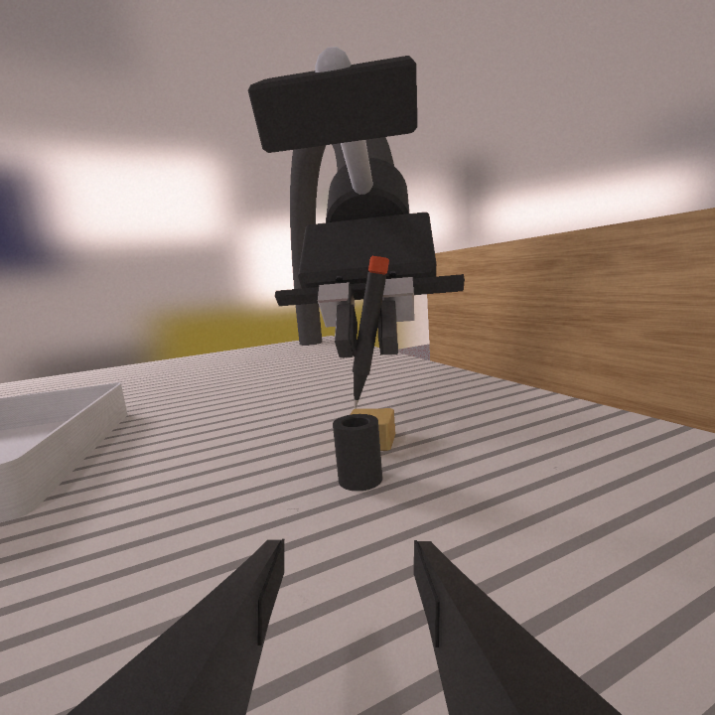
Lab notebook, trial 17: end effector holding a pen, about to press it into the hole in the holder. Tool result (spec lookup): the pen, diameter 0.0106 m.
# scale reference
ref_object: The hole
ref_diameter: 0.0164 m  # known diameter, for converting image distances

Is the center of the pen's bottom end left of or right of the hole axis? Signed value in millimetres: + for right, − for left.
1

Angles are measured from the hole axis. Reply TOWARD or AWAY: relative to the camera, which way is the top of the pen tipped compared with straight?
TOWARD

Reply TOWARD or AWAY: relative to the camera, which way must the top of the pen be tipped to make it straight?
AWAY

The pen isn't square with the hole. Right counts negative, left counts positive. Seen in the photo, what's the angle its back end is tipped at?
-14°

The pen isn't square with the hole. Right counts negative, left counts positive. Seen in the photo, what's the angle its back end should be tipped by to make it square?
14°
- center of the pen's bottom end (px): (354, 408)
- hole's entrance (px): (355, 421)
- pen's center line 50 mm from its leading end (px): (368, 327)
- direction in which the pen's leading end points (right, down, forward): [-0.15, 0.96, 0.23]
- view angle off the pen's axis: 70°
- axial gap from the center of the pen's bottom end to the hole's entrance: 8 mm
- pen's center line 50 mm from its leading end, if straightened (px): (347, 326)
